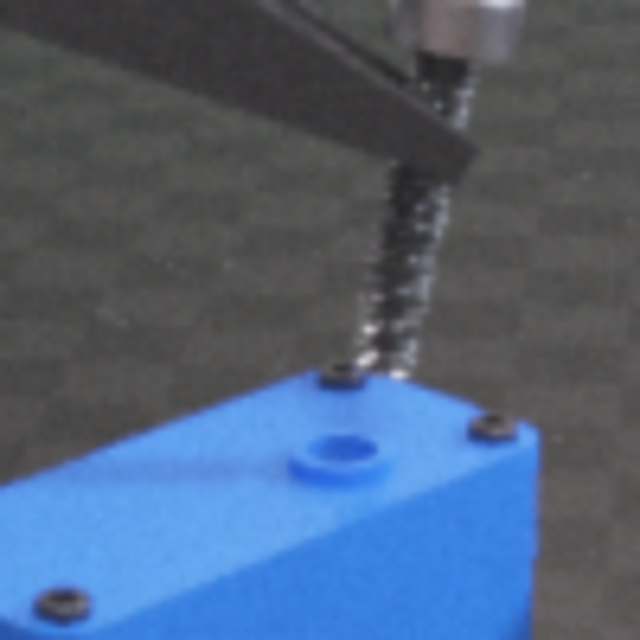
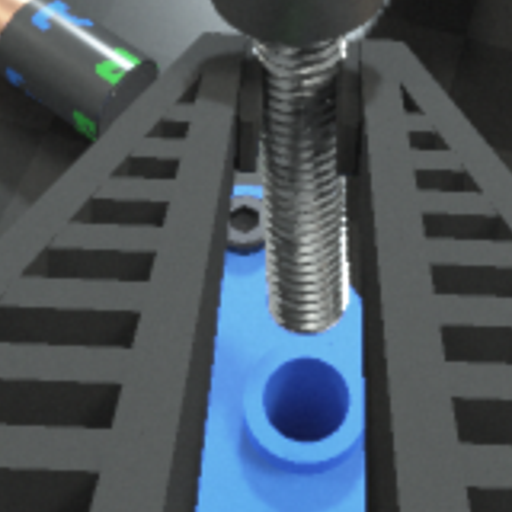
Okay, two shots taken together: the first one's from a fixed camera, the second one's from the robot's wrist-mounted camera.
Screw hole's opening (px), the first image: [341, 449]
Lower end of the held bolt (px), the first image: [379, 369]
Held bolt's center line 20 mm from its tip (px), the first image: [413, 209]
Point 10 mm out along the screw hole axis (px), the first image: [341, 372]
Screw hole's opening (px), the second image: [306, 399]
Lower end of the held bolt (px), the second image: [307, 305]
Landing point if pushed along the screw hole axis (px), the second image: [304, 354]
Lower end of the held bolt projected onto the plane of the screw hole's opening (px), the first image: [378, 445]

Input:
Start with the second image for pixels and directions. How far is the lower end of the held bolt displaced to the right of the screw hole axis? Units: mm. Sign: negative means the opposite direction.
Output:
-0.5

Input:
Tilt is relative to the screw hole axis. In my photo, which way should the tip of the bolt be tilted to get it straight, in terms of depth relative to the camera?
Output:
Away from the camera

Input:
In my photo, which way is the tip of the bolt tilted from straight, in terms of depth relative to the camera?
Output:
Toward the camera

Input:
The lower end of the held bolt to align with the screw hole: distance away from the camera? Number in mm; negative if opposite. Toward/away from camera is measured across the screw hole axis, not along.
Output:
-4.6

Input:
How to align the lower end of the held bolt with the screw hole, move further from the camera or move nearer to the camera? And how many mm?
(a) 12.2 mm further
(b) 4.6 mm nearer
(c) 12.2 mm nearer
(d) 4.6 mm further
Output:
b
